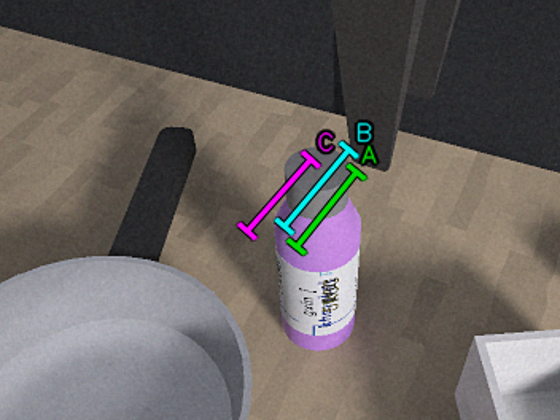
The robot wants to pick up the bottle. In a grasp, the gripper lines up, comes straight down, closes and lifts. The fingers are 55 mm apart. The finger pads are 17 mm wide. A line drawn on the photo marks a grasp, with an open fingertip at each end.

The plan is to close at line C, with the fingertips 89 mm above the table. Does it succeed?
No.
